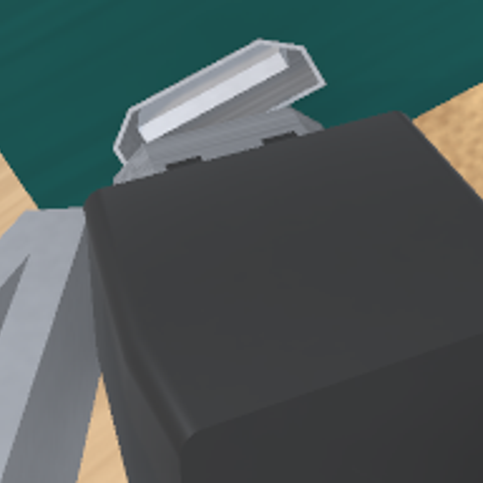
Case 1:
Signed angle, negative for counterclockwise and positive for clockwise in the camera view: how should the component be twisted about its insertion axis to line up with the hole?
-25°
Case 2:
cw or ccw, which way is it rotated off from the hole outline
cw
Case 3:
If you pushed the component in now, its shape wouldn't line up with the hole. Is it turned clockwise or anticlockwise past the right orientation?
It's turned clockwise past it.
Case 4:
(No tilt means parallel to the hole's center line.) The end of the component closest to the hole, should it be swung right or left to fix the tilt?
It should be swung right.
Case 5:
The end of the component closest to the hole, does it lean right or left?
It leans left.
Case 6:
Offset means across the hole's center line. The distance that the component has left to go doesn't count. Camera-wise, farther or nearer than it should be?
Farther
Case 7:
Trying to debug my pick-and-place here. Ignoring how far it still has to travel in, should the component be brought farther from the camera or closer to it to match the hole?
Closer
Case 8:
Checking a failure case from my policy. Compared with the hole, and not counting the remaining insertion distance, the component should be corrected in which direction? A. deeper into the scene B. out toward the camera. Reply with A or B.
B
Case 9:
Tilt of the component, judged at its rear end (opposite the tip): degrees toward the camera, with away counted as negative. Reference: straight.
9°
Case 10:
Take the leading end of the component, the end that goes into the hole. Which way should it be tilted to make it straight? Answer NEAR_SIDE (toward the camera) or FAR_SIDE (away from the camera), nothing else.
NEAR_SIDE
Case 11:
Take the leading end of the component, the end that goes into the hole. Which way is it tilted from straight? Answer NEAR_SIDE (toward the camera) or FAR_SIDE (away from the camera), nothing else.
FAR_SIDE
